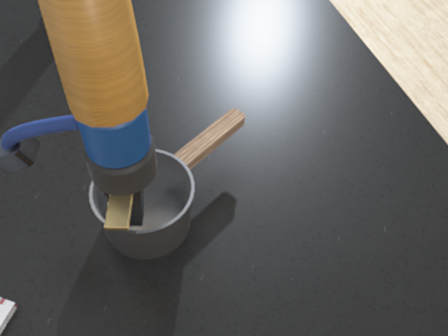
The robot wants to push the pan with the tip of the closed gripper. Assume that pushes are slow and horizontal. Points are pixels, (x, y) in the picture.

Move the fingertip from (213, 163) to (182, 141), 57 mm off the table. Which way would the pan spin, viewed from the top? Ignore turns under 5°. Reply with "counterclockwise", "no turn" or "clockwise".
counterclockwise
